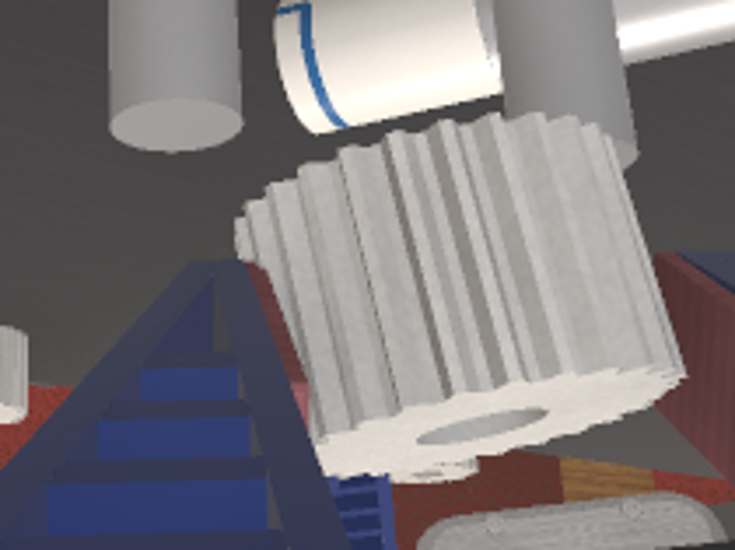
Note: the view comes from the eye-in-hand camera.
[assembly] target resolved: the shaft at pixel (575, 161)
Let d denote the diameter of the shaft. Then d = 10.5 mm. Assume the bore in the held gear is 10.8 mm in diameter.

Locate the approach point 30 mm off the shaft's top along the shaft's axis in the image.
[628, 517]
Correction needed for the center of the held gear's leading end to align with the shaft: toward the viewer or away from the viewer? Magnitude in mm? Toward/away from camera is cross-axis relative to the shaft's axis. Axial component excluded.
away, 3 mm
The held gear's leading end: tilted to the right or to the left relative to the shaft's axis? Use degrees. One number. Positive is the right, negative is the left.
-8
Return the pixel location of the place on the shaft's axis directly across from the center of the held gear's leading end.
[579, 189]
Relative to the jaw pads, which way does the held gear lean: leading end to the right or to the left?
left
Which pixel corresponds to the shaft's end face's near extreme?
[575, 139]
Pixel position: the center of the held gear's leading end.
[420, 194]
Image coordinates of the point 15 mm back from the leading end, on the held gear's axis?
[465, 364]
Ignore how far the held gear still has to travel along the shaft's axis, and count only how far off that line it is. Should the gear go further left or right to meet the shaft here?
right
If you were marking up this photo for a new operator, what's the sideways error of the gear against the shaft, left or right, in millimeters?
Left, 13 mm
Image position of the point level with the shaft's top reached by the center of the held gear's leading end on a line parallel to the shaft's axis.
[418, 166]
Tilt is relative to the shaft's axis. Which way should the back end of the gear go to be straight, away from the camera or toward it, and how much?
Toward the camera, 2 degrees.
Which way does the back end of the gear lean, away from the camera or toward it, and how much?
Away from the camera, 2 degrees.
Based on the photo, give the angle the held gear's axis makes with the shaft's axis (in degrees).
8°
